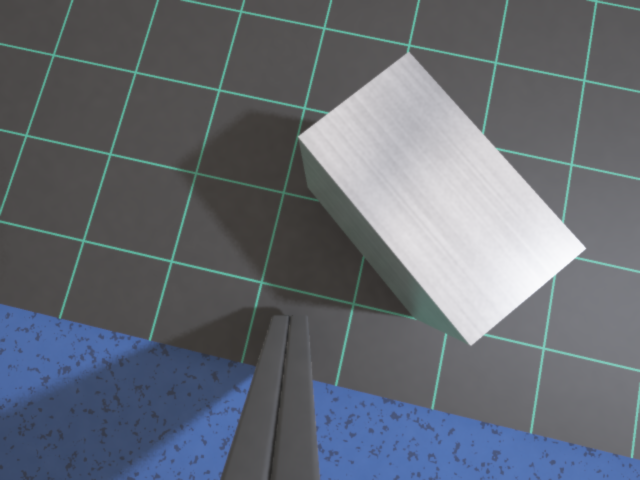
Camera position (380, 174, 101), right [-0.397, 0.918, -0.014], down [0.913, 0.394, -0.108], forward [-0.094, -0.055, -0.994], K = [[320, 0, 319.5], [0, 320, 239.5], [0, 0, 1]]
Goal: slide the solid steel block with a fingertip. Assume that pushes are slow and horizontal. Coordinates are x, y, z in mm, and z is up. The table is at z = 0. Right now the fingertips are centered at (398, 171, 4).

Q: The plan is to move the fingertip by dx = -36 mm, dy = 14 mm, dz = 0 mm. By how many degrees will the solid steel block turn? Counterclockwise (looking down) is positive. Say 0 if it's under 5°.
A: 0
